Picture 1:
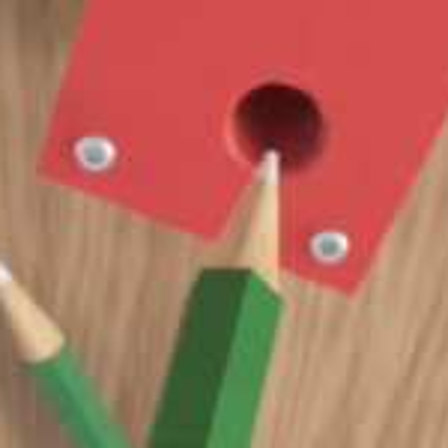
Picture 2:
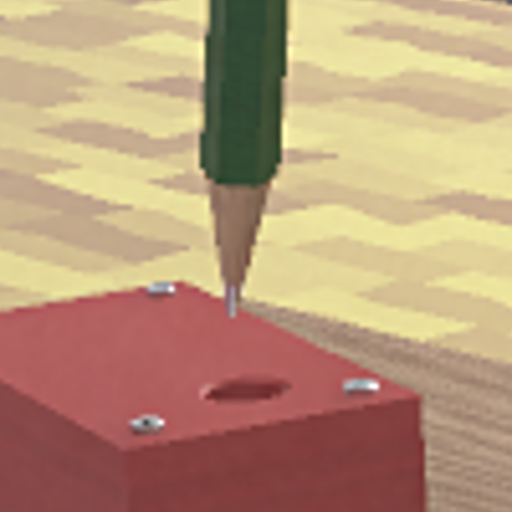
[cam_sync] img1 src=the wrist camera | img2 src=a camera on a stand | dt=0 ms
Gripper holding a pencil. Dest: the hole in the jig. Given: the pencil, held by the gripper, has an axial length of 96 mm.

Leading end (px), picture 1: (271, 155)
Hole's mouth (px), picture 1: (276, 130)
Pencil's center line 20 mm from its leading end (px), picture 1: (234, 300)
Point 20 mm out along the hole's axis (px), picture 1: (262, 226)
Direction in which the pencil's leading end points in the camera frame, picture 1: [0.17, -0.84, 0.51]
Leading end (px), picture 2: (231, 316)
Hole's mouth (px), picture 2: (245, 389)
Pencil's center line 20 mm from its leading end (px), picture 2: (239, 169)
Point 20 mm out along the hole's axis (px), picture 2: (235, 228)
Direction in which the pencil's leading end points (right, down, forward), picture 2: [-0.06, 0.89, 0.44]
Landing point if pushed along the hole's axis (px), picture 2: (235, 387)
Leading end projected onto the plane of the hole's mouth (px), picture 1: (277, 115)
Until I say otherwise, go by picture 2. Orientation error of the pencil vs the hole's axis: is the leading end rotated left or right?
Left
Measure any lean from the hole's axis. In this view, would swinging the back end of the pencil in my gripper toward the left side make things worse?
No
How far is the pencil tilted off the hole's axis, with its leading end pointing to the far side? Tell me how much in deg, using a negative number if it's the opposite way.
15
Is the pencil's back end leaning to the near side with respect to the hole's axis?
Yes
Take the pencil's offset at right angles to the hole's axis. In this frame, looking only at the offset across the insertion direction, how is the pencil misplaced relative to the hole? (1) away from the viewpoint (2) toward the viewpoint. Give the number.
1
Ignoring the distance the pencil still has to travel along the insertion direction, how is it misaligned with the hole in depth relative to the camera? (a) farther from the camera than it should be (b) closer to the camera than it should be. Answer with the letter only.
a
